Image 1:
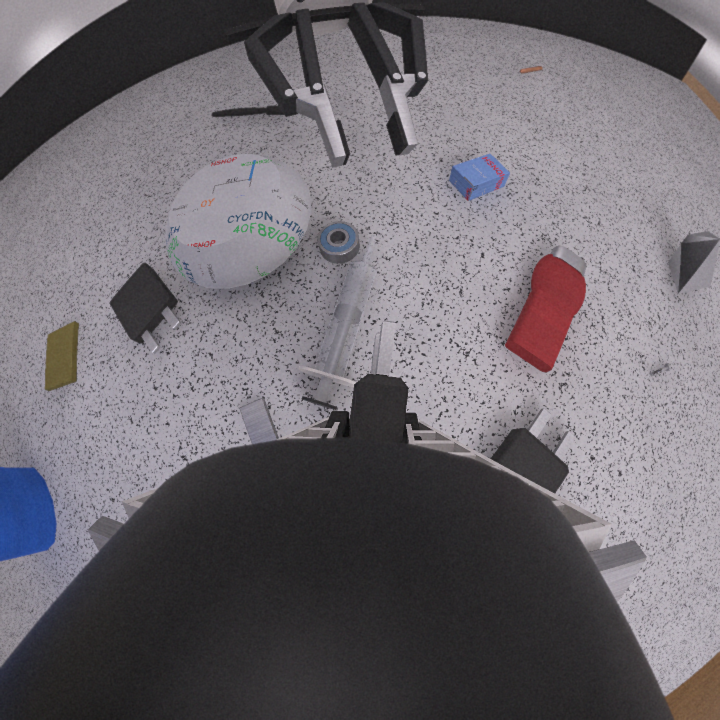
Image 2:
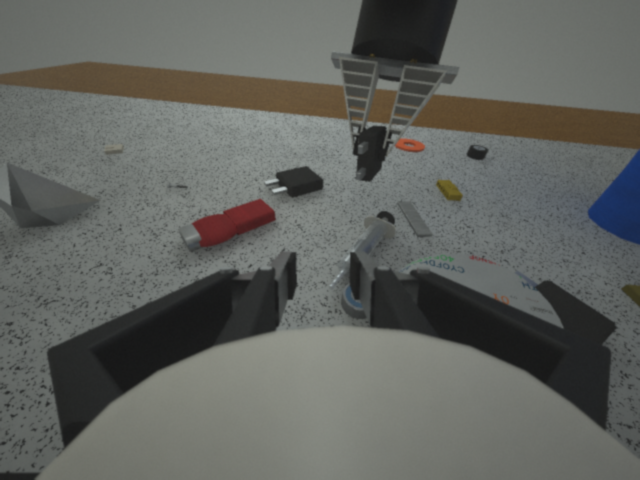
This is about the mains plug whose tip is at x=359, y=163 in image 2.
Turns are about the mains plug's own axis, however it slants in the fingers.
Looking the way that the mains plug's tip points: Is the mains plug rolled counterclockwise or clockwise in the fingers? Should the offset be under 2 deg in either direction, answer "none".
Clockwise
